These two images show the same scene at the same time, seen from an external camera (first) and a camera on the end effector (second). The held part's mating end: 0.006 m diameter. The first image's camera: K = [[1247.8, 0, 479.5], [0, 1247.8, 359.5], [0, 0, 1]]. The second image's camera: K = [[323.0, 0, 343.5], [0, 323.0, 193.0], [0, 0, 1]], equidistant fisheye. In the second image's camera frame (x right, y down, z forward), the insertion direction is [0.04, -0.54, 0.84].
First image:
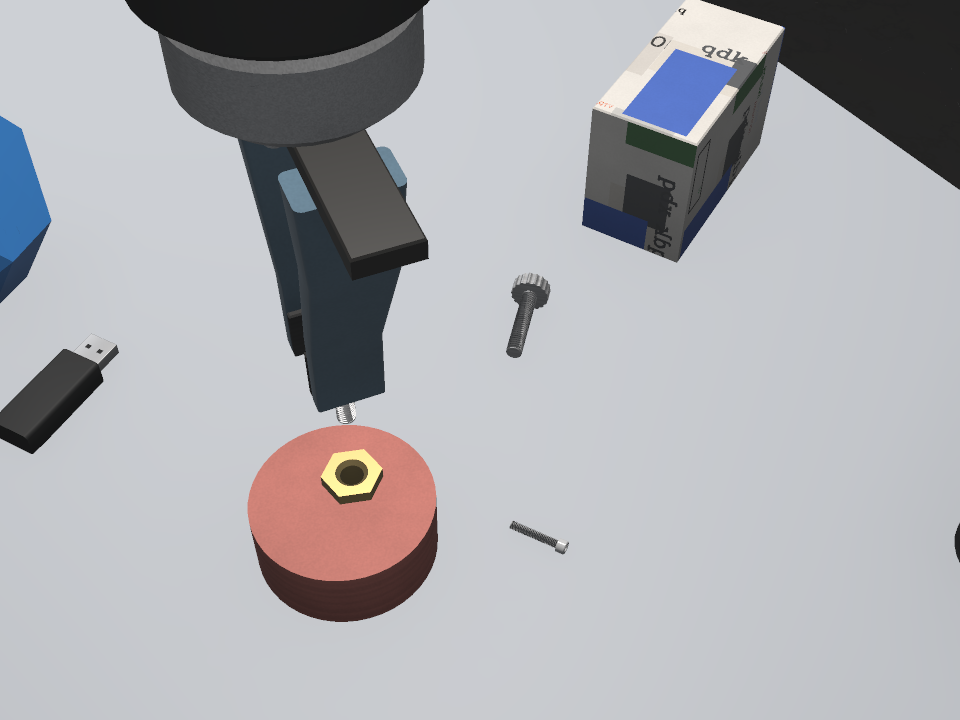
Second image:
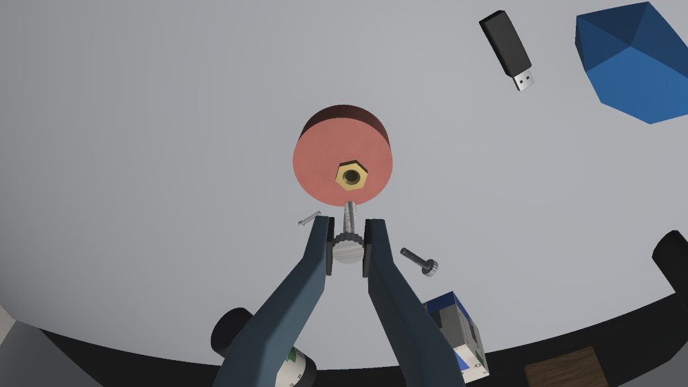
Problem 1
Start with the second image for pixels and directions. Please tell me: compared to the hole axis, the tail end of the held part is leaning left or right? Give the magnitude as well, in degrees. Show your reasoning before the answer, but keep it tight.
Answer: Tip at (350, 205)
30 mm back along its center line: (348, 244)
If it were straight, that would be at (348, 244)
The difference has a component of 0.0 px left
At about 2.28 px/mm, that's 0.0 / 2.28 = 0.0 mm
Its tail end leans asin(0.0 / 30) = 0° that way
Answer: 0°

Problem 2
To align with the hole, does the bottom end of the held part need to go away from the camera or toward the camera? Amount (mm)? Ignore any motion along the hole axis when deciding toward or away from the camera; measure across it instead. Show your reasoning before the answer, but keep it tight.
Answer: The second image: tip at (350, 205), hole at (351, 177)
The first image: tip at (346, 416), hole at (351, 472)
Let g be the gap along the axis, d the offset away from the second image's camera, and s the offset to the right in the second image
s ≈ 0.1 mm
In the second image it looks 14.5 mm out along the axis: 0.5 g + 0.87 d = 14.5
In the first image it looks 0.5 mm across the axis (right is positive): 0.97 d - 0.24 s = 0.5
Solving: g = 28.1 mm, d = 0.5 mm
Answer: 0.5 mm toward
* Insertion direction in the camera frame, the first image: [-0.01, 0.65, 0.76]
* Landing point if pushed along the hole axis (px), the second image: (351, 178)
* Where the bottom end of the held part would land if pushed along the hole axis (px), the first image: (353, 471)

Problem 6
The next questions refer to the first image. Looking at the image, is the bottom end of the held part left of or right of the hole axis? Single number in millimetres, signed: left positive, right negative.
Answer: -0.5
